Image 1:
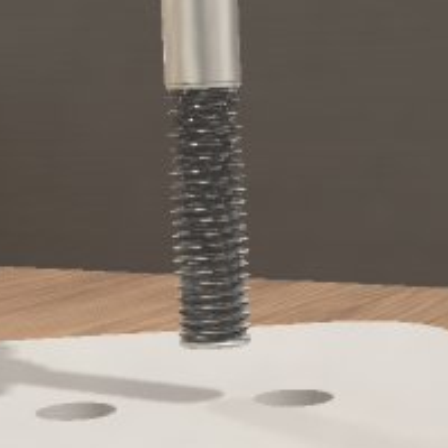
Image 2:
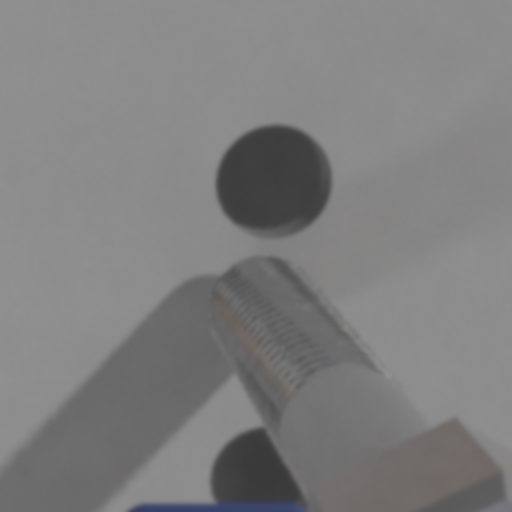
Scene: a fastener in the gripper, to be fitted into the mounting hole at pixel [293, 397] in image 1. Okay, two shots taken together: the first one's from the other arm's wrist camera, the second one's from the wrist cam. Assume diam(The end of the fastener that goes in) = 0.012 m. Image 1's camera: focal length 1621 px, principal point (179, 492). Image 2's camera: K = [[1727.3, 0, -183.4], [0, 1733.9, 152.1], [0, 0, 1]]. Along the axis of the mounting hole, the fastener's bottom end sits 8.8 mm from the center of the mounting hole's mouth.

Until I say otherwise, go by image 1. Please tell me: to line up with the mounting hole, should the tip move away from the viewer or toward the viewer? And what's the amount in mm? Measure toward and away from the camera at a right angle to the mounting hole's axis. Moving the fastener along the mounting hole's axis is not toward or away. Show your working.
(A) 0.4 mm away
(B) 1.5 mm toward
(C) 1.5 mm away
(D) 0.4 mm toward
Image 1: tip at (215, 344), mounting hole at (293, 397)
Image 2: tip at (262, 307), mounting hole at (273, 182)
Let g be the gap along the axis, d the offset away from image 1's camera, and s the offset to the right in image 1
s ≈ -12.2 mm
In image 1 it looks 8.9 mm out along the axis: 0.98 g + 0.22 d + 0.01 s = 8.9
In image 2 it looks 7.7 mm out along the axis: 0.29 g - 0.8 d - 0.52 s = 7.7
Solving: g = 8.9 mm, d = 1.5 mm
Final answer: B
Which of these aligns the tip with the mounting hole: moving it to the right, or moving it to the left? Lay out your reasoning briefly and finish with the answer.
Tip at (215, 344), mounting hole at (293, 397)
Gap along the axis ≈ 8.8 mm
Pushed straight in, it lands at (217, 398)
Its miss has a component of 76.1 px to the left
Scale that way ≈ 6.26 px/mm
Offset = 76.1 / 6.26 = 12.2 mm
Final answer: right
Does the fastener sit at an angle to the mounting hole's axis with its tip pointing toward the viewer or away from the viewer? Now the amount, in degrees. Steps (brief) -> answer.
If it were straight, the fastener would be seen about 79° from end-on
It's seen about 82° from end-on
Its rear end leans 82 - 79 = 3° away from the viewer, so its tip points toward the viewer
Final answer: toward, 3°
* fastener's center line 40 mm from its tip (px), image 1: (203, 85)
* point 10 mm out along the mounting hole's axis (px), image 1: (291, 335)
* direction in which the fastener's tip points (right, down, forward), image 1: [0.05, 0.97, 0.23]
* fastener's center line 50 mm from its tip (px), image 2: (378, 475)
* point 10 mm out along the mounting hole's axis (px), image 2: (295, 200)
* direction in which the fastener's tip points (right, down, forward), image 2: [0.07, -0.18, 0.98]
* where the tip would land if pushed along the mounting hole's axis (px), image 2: (244, 286)
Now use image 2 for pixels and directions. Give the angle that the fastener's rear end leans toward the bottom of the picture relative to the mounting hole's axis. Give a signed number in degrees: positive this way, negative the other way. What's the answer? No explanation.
0
